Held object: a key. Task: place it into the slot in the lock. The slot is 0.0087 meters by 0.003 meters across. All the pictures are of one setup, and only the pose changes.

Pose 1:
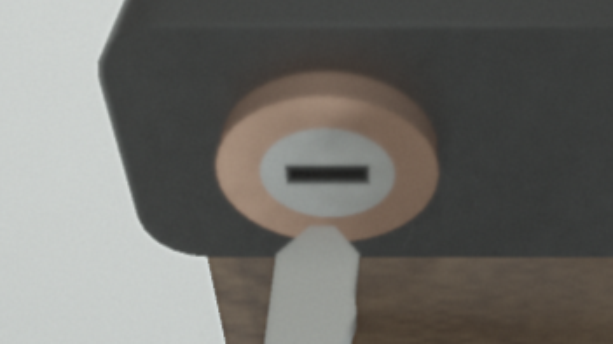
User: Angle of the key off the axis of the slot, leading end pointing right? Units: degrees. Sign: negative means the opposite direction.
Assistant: 0

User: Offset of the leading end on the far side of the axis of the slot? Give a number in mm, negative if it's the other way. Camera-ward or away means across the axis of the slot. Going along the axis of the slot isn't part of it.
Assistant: 0.0

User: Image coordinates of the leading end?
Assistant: (322, 233)

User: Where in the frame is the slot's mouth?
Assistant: (327, 174)

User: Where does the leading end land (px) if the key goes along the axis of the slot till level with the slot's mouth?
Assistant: (327, 174)

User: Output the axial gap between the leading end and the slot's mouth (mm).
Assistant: 6.9 mm

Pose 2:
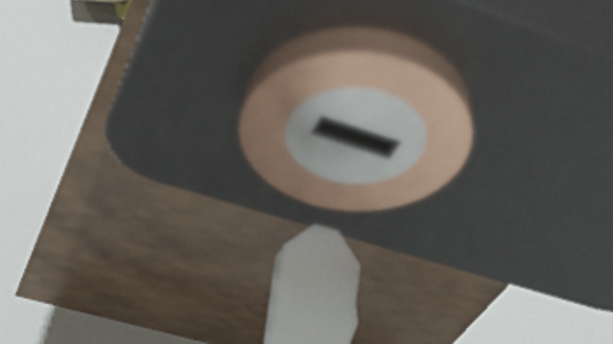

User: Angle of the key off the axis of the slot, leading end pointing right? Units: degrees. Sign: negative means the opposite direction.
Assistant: 0

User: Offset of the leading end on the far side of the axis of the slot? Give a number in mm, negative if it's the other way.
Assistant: +6.8

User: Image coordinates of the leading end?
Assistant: (322, 234)

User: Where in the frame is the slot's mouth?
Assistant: (356, 137)

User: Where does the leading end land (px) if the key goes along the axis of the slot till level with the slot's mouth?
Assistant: (326, 180)

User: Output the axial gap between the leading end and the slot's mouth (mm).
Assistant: 6.3 mm

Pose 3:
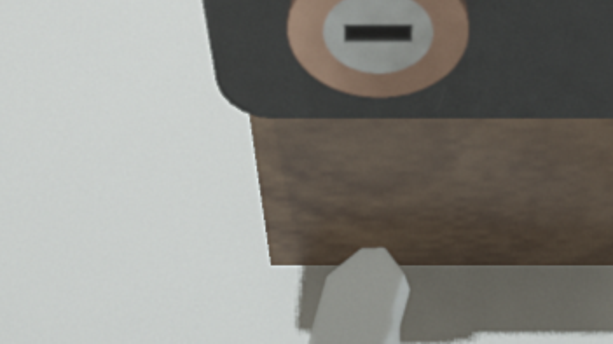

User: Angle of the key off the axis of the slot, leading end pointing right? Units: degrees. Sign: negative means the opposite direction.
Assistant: +10

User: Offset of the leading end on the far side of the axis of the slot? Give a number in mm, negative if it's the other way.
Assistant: +1.8

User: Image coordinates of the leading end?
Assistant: (375, 256)

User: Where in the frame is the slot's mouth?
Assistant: (378, 33)

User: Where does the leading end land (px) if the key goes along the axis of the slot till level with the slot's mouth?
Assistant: (380, 43)

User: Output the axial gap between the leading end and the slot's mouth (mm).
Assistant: 30.1 mm

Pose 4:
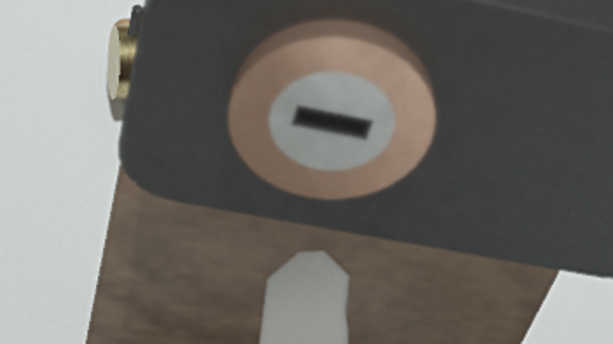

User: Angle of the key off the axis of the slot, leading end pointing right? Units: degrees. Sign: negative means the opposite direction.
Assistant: 0

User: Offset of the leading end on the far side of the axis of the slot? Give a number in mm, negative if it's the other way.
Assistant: +5.3

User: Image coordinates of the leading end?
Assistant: (312, 260)

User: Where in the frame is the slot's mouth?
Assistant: (332, 122)

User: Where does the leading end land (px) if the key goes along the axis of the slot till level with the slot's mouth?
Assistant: (318, 158)

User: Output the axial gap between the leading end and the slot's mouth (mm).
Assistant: 14.1 mm

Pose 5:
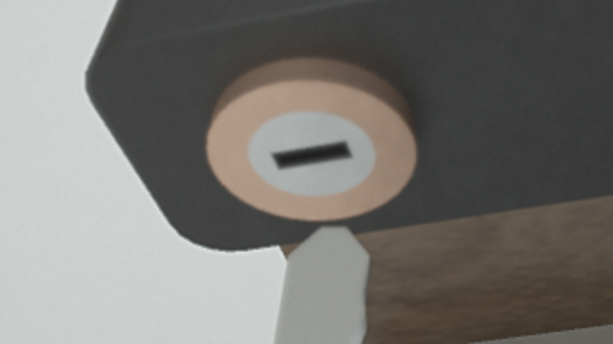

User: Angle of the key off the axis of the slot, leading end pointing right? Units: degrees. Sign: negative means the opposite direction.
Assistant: +2

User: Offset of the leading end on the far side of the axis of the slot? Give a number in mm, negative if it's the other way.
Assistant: -2.6

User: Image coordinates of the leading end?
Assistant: (334, 235)

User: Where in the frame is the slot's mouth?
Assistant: (311, 155)

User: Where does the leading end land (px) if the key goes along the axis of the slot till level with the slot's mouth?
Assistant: (341, 141)

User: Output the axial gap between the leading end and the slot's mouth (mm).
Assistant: 11.6 mm
